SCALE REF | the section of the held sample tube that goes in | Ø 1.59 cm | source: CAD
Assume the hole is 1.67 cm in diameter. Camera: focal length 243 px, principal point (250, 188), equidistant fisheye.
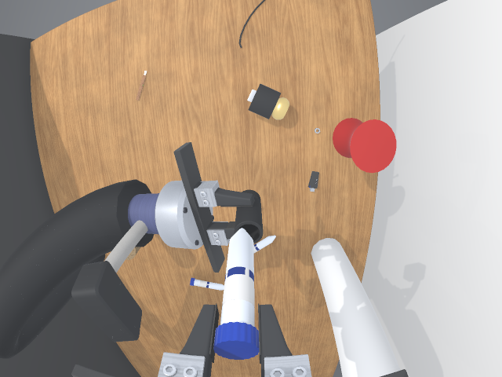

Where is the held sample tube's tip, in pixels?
(242, 230)

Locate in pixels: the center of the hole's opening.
(248, 233)

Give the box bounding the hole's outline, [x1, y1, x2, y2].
[237, 224, 259, 242]

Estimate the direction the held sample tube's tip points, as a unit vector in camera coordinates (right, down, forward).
[0.00, -0.43, 0.90]

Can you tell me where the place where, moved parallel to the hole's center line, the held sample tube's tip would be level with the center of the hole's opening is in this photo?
(242, 226)

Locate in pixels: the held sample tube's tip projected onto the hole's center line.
(248, 237)

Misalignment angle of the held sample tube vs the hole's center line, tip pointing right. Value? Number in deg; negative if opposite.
0.0

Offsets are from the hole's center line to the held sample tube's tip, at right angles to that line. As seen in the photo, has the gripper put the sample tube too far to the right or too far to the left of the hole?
It has put it too far to the left.

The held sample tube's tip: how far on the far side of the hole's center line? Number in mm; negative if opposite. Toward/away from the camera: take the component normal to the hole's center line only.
-6.0

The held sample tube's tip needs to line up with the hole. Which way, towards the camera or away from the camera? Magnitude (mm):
Away, 6.0 mm
